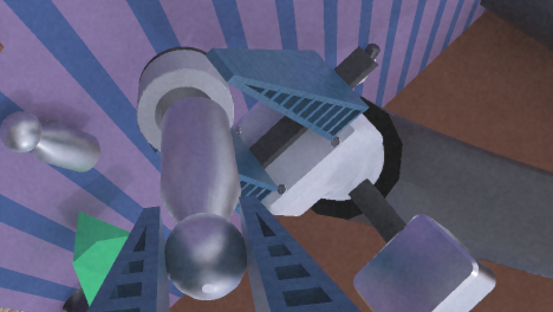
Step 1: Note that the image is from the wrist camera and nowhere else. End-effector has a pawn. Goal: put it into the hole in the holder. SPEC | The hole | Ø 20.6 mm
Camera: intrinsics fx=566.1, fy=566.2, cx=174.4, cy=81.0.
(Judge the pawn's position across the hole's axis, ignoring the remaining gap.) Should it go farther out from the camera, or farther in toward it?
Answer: Farther out from the camera, 5.7 mm.
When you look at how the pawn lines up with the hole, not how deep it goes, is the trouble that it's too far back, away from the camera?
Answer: No
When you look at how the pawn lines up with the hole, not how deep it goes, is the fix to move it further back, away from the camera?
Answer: Yes
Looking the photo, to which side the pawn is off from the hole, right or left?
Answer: Right
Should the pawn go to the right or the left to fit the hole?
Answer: It should go to the left.
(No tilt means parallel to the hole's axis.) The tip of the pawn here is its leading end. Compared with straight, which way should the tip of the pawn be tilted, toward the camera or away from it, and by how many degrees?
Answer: Away from the camera, 6°
